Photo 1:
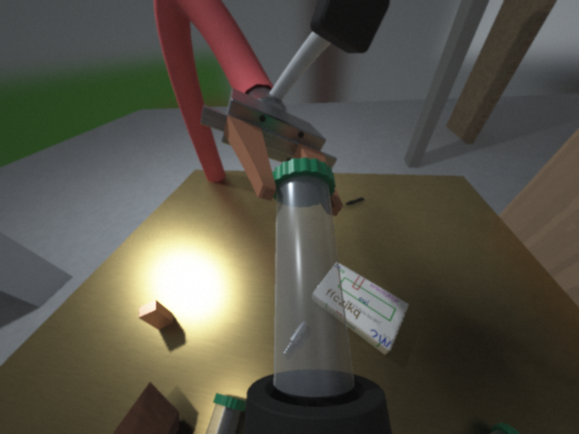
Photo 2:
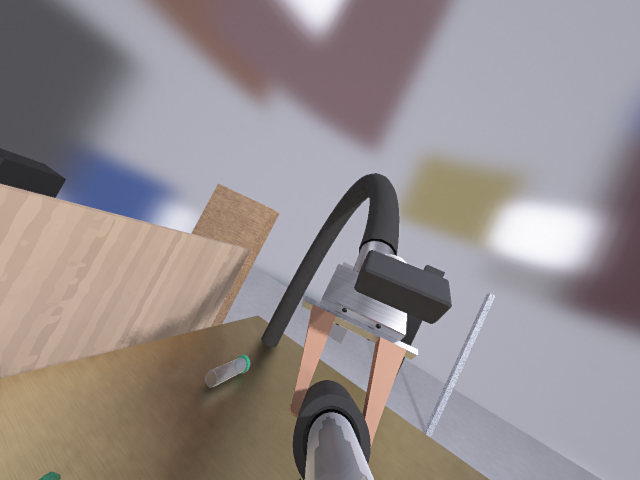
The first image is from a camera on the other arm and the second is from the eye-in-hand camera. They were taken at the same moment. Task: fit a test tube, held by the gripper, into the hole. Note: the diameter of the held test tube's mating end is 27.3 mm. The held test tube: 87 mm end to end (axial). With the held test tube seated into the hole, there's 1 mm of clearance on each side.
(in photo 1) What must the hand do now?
It's lined up and straight, so push it straight in.
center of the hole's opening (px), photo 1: (313, 385)
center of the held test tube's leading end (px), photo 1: (313, 385)
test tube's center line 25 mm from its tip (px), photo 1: (309, 305)
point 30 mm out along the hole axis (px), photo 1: (308, 292)
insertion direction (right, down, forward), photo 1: [0.02, 0.90, -0.45]
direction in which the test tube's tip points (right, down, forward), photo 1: [0.02, 0.90, -0.45]
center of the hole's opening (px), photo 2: (331, 441)
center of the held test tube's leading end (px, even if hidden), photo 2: (331, 441)
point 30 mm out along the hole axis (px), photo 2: (336, 469)
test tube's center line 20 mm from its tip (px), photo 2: (334, 458)
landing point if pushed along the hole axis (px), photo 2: (331, 441)
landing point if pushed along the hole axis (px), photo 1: (313, 385)
